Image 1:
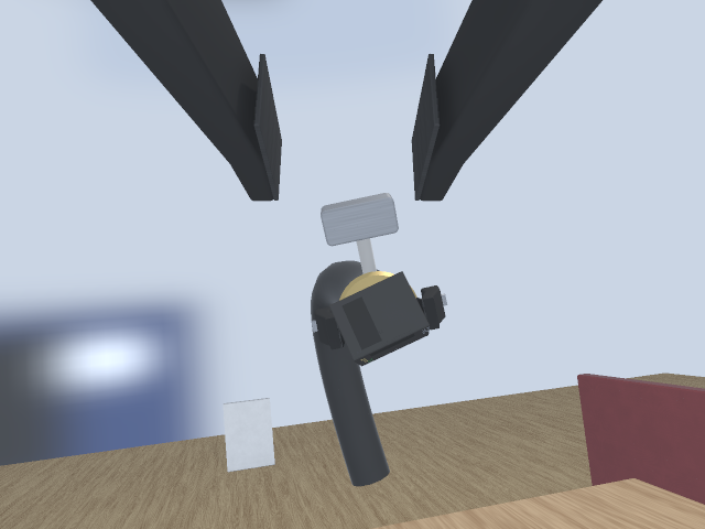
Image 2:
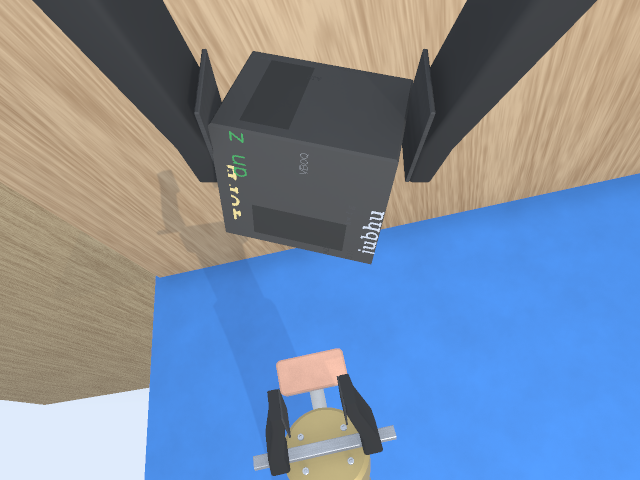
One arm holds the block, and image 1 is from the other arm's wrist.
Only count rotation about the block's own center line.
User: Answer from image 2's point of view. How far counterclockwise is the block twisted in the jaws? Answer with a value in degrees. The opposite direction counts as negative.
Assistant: -13
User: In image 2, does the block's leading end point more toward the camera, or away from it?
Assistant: away
